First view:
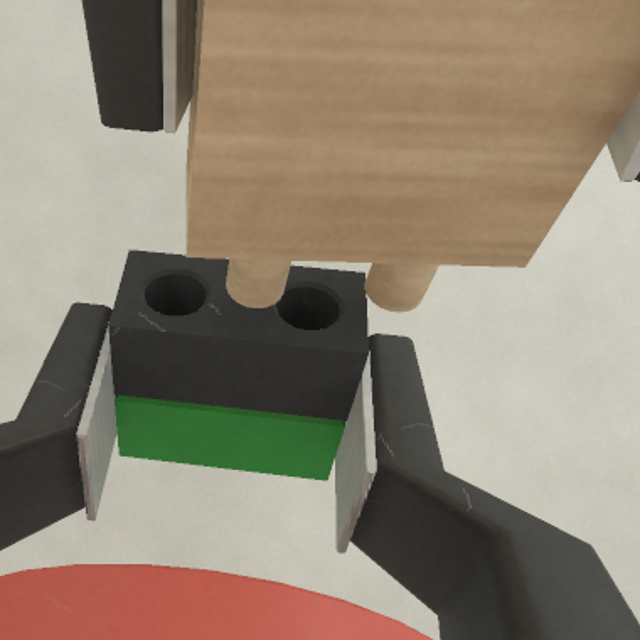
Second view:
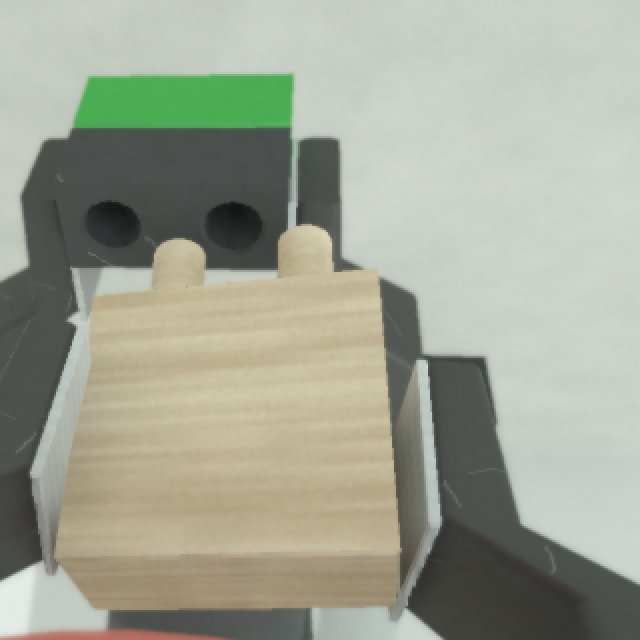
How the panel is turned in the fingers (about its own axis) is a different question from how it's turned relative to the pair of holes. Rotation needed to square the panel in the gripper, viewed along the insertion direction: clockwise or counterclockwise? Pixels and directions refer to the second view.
Clockwise
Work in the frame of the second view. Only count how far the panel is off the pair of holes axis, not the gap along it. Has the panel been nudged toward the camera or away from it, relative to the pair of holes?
Toward it
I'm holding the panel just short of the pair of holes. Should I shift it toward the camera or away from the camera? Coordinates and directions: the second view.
I should shift it away from the camera.
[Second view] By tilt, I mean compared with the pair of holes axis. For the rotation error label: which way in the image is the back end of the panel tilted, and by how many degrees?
Right, 3.2°
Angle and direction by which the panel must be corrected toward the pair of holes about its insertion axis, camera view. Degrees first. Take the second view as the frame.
7.4° clockwise
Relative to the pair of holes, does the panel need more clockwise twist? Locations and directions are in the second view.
Yes.
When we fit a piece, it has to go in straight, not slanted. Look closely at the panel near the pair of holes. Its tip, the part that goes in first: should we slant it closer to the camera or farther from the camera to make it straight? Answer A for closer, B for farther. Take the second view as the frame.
B
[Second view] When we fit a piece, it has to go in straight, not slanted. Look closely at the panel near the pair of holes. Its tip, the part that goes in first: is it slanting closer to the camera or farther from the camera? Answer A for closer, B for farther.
A
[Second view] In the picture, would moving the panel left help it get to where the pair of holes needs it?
Yes
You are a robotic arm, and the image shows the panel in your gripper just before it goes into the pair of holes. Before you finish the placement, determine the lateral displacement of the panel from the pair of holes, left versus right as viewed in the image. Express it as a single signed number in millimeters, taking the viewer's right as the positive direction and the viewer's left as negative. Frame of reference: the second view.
+10.2 mm
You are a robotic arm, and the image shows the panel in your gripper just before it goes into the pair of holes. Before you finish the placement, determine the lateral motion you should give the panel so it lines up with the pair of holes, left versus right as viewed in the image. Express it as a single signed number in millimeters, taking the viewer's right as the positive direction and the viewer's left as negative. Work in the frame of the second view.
-10.2 mm
